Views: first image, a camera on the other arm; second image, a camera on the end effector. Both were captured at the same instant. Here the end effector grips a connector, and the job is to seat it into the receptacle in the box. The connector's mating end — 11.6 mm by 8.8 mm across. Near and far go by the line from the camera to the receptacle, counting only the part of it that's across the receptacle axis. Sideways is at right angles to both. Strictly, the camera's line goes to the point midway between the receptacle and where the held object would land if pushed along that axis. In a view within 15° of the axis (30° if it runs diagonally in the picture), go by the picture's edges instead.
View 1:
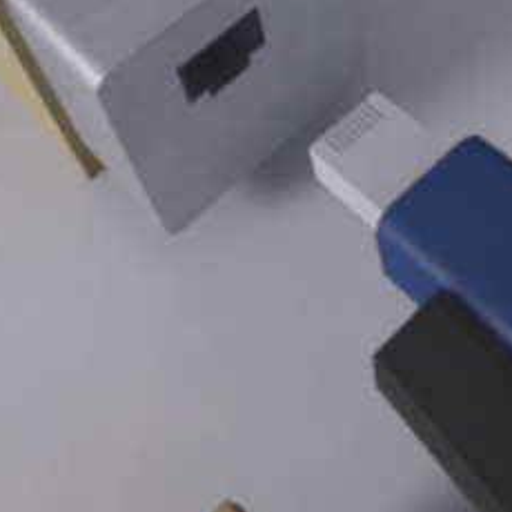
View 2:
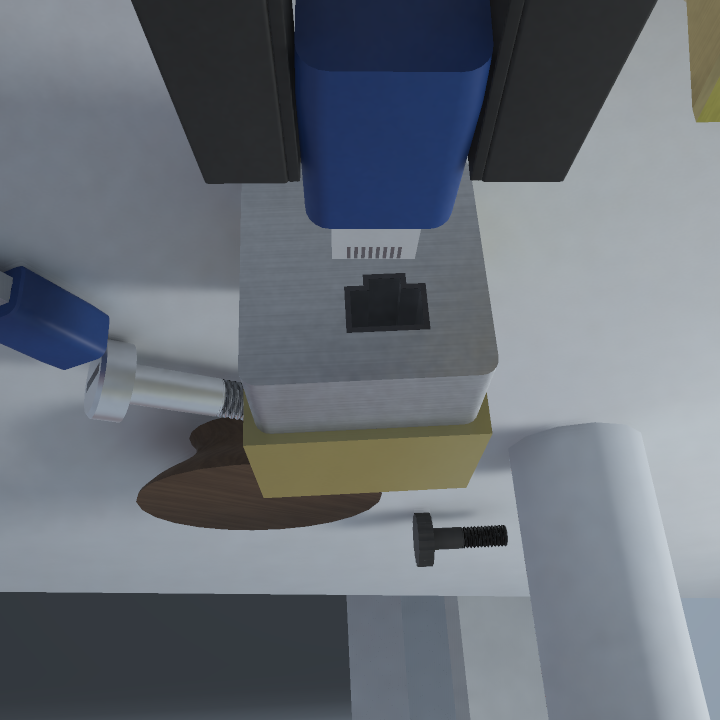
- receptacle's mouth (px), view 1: (223, 55)
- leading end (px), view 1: (345, 133)
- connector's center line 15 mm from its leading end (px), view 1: (429, 202)
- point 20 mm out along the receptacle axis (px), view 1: (322, 145)
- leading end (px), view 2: (372, 238)
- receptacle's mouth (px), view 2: (386, 307)
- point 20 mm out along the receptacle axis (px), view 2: (392, 238)
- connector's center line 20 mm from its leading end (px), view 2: (380, 157)
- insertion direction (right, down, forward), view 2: [-0.01, 0.44, 0.90]
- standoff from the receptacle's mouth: 21.5 mm
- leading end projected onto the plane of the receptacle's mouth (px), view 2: (369, 313)
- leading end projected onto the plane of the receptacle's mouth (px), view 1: (238, 38)

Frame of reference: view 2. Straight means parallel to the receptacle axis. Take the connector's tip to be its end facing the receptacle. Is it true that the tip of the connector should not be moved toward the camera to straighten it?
No

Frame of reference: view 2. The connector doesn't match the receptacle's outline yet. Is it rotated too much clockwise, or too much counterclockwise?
It's rotated too much clockwise.

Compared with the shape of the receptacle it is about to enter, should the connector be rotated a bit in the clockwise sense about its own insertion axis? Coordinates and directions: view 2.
No

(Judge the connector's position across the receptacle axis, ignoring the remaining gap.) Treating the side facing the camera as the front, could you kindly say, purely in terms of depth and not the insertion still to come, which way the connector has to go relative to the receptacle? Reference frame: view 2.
Toward the back

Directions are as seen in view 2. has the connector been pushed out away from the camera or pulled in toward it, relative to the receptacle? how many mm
pulled in toward the camera, 1.3 mm

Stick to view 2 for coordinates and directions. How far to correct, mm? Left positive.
-2.8 mm

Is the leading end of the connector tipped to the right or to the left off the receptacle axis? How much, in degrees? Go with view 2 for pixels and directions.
1° left
